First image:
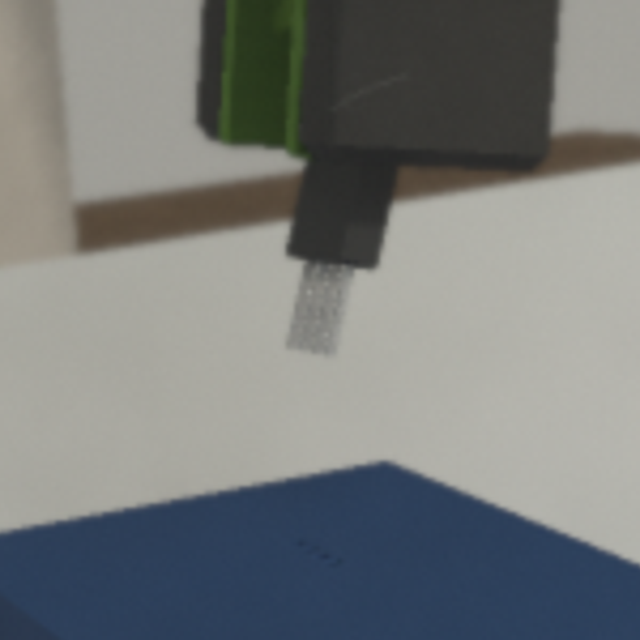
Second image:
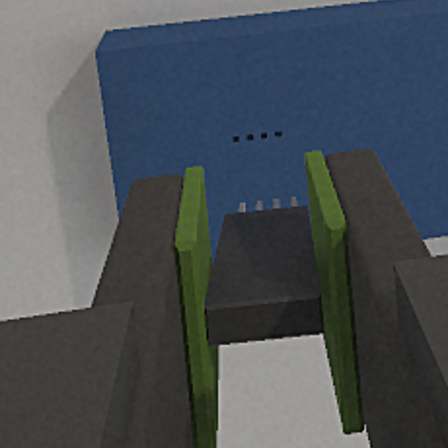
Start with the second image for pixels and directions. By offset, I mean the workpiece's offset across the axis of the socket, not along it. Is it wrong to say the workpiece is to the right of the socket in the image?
No
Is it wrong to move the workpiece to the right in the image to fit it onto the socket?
Yes
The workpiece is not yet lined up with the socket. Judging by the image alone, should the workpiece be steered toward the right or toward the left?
Toward the left
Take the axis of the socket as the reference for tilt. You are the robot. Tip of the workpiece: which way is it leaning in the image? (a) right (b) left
a
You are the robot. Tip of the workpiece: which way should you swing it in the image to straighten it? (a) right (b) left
b
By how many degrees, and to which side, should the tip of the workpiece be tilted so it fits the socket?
3° to the left
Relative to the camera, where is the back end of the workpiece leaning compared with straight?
Toward the camera
